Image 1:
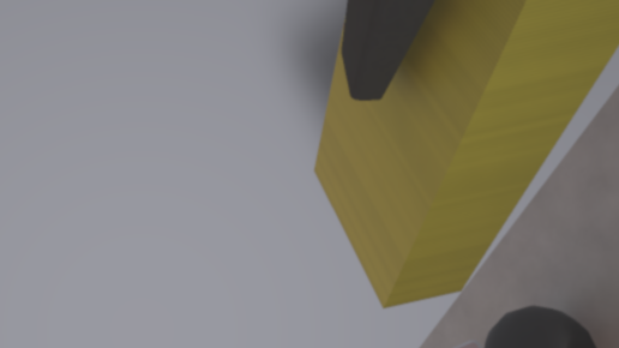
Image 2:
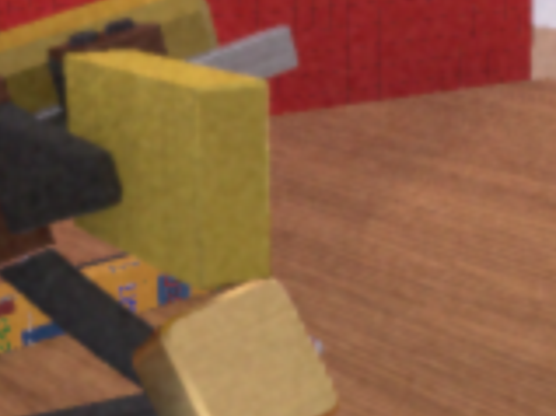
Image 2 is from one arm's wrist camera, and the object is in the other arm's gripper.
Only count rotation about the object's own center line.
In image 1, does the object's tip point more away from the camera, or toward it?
away
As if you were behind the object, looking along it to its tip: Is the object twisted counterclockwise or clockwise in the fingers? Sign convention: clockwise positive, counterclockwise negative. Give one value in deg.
-12
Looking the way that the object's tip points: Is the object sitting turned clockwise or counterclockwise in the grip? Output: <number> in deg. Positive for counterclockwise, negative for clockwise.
12
